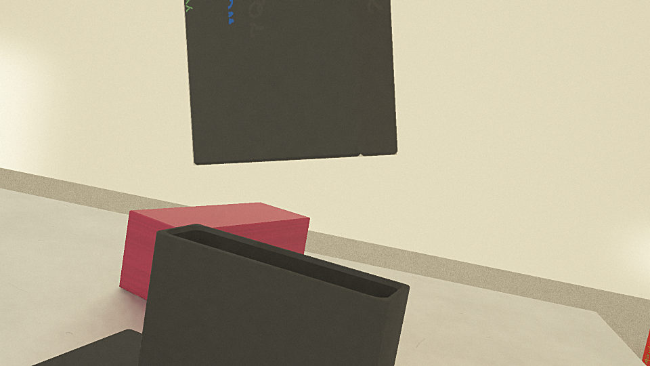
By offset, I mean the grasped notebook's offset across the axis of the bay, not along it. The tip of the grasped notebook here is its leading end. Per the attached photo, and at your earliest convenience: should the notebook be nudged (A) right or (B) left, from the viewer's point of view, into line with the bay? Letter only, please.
A

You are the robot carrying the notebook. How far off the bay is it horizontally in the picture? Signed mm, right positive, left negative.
-3.8 mm

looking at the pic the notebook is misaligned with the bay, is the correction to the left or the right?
to the right

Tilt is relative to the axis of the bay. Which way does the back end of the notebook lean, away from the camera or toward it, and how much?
Away from the camera, 6 degrees.

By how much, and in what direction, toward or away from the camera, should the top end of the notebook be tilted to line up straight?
6° toward the camera

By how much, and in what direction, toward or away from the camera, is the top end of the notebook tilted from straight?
6° away from the camera

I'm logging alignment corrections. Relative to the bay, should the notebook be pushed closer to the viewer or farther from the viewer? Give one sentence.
It should be pushed farther from the viewer.

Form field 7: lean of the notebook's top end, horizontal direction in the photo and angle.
Left, 13°

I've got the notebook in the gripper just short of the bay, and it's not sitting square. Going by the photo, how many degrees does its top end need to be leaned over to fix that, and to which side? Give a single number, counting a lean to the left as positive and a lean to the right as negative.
-13°

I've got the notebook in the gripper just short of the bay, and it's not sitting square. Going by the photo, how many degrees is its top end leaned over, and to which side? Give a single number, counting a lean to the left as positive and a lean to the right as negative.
13°
